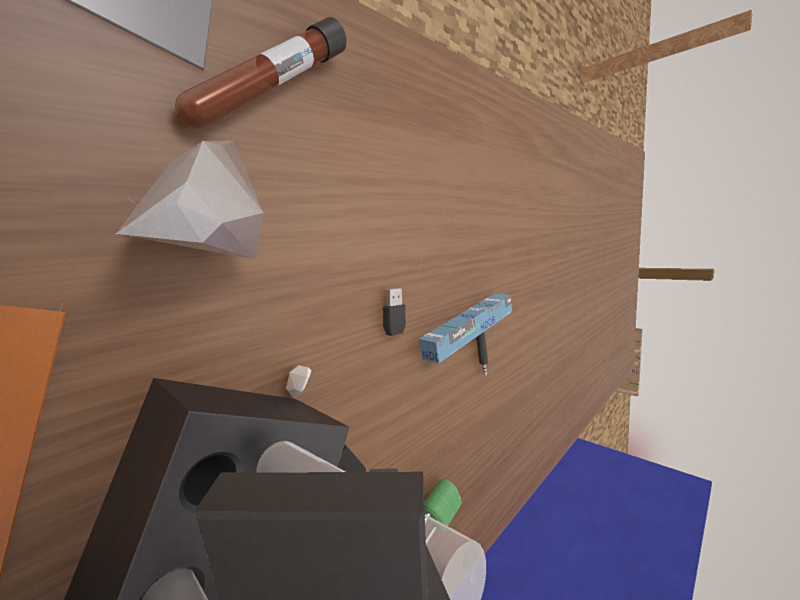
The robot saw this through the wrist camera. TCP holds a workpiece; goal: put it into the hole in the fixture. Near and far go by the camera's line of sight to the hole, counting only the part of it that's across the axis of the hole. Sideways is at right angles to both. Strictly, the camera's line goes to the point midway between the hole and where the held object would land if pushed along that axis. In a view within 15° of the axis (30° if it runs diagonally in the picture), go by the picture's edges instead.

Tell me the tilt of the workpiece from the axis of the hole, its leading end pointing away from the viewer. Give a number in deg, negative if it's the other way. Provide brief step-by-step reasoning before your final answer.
Leading end at (278, 464)
50 mm back along its center line: (356, 515)
If it were straight, that would be at (360, 531)
The difference has a component of 12.2 px toward the viewer
At about 2.27 px/mm, that's 12.2 / 2.27 = 5.4 mm
Its back end leans asin(5.4 / 50) = 6° that way, so its leading end points away from the viewer
Final answer: 6

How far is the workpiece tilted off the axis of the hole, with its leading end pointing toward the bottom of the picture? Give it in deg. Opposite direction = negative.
2

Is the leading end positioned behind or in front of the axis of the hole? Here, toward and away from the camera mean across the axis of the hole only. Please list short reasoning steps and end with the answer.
Leading end at (278, 464), hole at (212, 482)
Gap along the axis ≈ 11.2 mm
Pushed straight in, it lands at (264, 453)
Its miss has a component of 17.2 px away from the viewer
Scale that way ≈ 2.1 px/mm
Offset = 17.2 / 2.1 = 8.2 mm
Final answer: Behind
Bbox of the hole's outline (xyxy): [184, 456, 238, 508]
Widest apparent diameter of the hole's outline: 62 px
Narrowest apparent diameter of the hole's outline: 41 px
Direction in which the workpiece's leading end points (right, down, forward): [-0.69, 0.03, 0.72]
